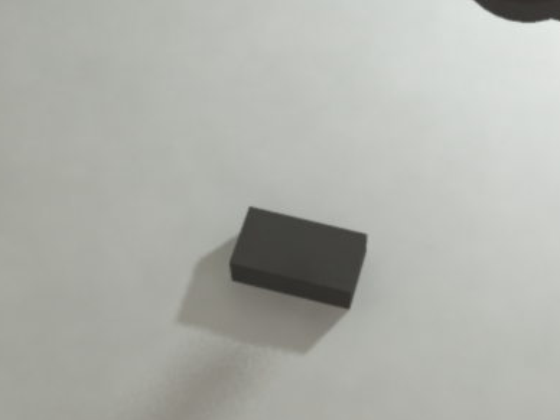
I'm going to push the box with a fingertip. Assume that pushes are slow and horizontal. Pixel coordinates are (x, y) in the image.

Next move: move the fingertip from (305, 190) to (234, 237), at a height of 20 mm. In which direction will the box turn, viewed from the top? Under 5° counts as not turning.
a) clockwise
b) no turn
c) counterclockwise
c
